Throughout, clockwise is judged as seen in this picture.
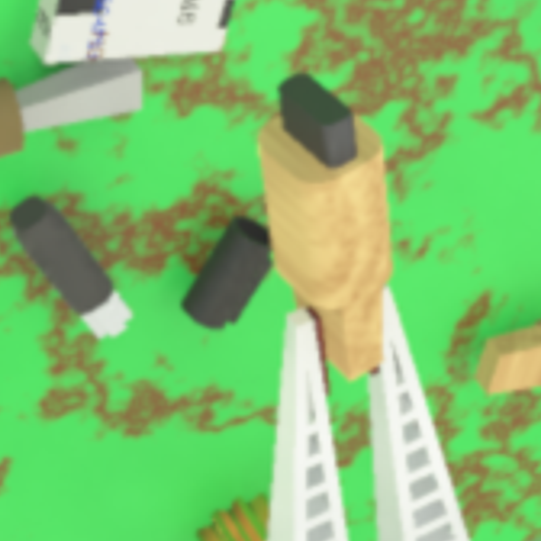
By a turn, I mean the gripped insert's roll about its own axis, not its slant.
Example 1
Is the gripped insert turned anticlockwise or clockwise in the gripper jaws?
Anticlockwise
